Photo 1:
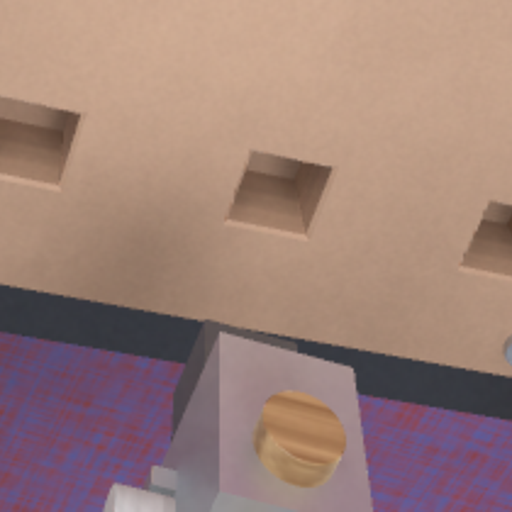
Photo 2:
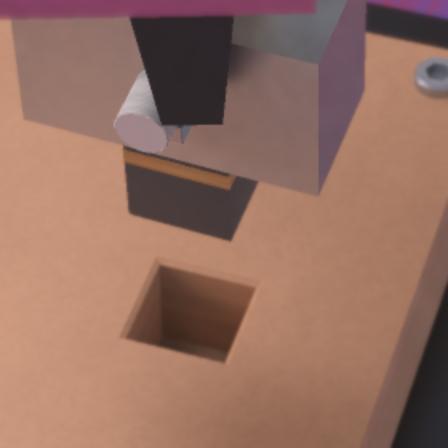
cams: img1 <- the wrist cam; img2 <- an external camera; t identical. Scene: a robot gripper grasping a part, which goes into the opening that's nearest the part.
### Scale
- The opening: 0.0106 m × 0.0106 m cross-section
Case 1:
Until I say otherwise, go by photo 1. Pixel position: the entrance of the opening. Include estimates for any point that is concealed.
[280, 196]
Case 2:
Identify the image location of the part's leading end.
[234, 365]
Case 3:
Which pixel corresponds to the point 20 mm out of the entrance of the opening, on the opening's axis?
[301, 312]
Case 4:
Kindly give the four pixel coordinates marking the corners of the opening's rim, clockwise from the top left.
[253, 153], [333, 170], [306, 237], [227, 221]
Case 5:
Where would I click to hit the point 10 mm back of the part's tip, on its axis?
[235, 443]
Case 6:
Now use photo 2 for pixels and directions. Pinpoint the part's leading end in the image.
[199, 190]
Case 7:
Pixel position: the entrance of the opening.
[191, 309]
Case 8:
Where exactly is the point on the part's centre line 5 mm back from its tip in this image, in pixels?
[197, 155]
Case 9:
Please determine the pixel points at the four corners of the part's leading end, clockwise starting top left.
[169, 140], [265, 165], [230, 241], [132, 215]
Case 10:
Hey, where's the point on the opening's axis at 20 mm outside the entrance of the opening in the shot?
[188, 172]
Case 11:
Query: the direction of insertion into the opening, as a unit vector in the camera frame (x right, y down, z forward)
[0.00, 0.75, 0.67]
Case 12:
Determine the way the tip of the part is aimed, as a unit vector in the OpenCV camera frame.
[0.02, 0.70, 0.72]
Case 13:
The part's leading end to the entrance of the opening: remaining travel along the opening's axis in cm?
2.6 cm
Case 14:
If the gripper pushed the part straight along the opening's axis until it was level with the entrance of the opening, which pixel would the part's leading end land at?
[202, 368]
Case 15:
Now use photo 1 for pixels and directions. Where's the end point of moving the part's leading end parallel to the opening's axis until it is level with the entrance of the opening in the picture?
[218, 207]
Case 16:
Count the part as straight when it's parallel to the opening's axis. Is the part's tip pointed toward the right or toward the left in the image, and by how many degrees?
Toward the right, 4°
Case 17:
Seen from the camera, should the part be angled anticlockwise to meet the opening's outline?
Yes
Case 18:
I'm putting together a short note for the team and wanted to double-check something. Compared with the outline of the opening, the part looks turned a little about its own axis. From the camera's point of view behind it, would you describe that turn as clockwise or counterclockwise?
Clockwise
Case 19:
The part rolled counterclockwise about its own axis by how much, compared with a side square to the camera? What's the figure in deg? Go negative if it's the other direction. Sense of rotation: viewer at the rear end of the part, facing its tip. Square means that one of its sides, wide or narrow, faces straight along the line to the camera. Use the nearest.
-20
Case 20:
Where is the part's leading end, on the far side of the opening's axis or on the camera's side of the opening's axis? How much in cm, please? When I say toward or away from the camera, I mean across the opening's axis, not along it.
0.0 cm
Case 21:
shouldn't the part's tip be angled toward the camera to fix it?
yes
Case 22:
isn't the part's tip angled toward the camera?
no
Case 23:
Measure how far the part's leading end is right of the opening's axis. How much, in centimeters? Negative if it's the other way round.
-0.8
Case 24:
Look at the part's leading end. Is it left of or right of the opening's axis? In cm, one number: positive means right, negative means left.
-0.8
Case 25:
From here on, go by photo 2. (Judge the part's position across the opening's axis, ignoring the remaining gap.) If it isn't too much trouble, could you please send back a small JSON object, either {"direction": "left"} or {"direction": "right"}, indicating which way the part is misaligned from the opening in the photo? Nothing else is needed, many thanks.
{"direction": "right"}
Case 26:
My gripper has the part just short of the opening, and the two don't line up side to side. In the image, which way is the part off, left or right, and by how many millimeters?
Right, 1 mm
